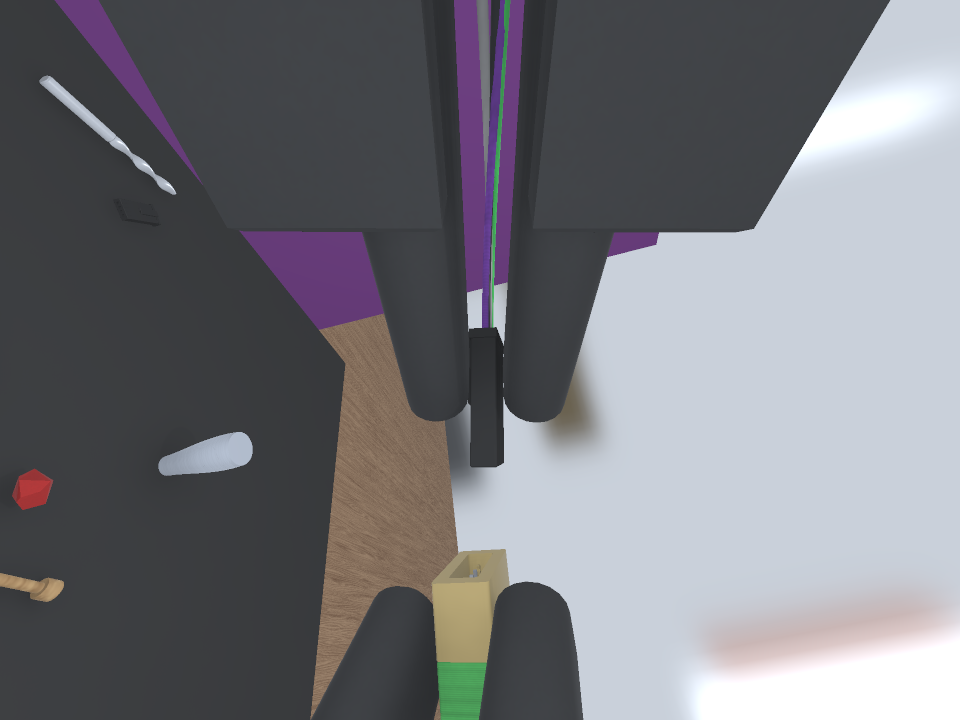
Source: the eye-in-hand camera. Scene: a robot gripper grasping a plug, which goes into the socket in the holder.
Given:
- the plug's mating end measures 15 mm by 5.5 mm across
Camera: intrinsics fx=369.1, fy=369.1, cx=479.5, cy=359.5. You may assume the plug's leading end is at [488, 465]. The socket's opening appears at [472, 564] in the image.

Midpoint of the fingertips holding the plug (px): [486, 385]
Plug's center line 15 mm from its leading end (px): [488, 396]
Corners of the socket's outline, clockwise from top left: [468, 554], [493, 552], [477, 577], [448, 578]
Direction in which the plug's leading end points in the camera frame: [0.00, 0.98, -0.22]
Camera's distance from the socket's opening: 8.8 cm
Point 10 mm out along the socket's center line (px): [467, 513]
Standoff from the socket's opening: 19.5 mm
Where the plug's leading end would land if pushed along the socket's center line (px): [498, 562]
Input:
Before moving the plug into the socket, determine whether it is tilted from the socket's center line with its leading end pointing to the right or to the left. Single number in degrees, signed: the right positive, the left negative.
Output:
-6
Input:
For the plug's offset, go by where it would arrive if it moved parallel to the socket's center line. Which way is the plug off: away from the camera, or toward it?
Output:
toward
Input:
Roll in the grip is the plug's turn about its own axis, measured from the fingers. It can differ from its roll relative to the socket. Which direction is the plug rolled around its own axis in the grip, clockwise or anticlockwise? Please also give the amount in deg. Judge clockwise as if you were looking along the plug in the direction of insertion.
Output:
8° clockwise
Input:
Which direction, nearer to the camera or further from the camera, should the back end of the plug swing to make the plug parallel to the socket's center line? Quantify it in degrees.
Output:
1° further
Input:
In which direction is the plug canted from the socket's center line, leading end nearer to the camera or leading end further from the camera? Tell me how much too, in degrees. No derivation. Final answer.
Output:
1° further
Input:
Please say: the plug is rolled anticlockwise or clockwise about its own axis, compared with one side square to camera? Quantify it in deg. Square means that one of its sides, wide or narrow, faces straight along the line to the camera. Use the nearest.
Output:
8° clockwise
